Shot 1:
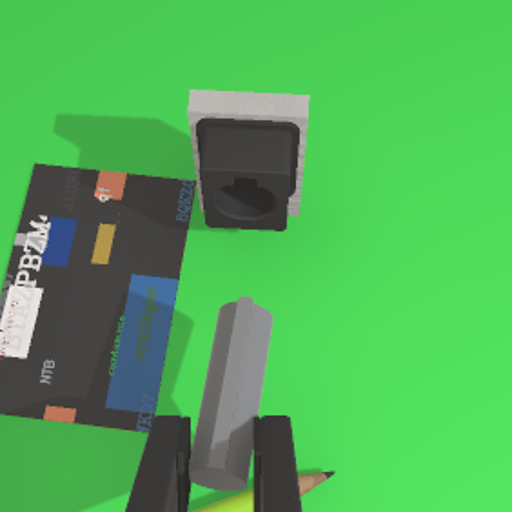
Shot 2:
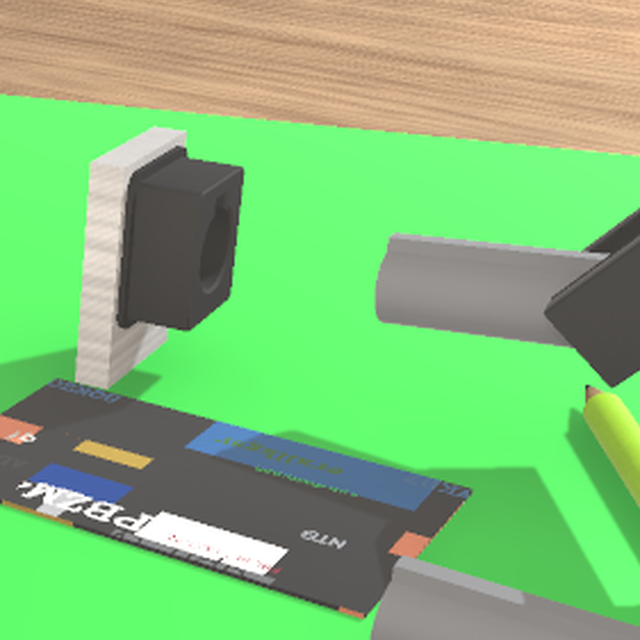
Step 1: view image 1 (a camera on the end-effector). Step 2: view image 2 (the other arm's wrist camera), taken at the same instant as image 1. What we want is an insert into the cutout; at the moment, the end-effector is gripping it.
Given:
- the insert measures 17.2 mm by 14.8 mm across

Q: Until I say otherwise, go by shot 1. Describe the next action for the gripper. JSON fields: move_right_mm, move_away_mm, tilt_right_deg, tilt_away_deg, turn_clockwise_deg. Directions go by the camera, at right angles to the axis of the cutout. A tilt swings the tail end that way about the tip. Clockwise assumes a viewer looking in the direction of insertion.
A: {"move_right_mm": -2.6, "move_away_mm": -1.5, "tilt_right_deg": 5, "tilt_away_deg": 5, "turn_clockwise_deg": -1}
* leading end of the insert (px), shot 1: (245, 316)
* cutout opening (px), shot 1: (245, 202)
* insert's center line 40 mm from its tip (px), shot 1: (221, 456)
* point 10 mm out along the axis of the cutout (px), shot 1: (242, 233)
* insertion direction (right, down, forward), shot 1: [0.07, -0.95, 0.31]
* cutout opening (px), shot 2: (217, 249)
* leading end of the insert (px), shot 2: (388, 284)
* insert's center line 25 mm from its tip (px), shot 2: (522, 300)
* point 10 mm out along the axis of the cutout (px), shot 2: (265, 257)
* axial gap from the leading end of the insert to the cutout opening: 34 mm
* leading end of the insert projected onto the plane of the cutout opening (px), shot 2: (220, 253)
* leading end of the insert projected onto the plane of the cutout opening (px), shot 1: (254, 206)
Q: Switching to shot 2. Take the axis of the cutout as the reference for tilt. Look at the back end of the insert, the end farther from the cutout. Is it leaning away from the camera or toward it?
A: Toward it
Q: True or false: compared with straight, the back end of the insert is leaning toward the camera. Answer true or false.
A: true
